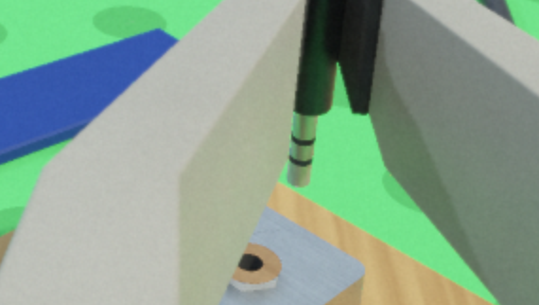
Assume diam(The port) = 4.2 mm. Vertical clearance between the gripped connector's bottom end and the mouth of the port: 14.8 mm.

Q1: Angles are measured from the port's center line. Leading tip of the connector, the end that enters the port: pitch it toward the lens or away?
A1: Toward the lens
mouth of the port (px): [249, 262]
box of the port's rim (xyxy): [235, 253, 263, 271]
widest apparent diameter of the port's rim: 28 px
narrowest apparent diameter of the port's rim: 18 px
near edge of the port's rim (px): [248, 271]
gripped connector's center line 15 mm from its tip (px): [308, 96]
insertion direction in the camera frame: [-0.06, 0.95, 0.32]
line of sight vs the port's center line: 53 degrees
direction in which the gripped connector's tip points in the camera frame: [-0.05, 0.92, 0.38]
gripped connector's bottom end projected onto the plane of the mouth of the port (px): [288, 266]
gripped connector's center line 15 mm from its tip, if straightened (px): [308, 92]
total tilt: 4 degrees
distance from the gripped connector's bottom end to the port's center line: 6 mm
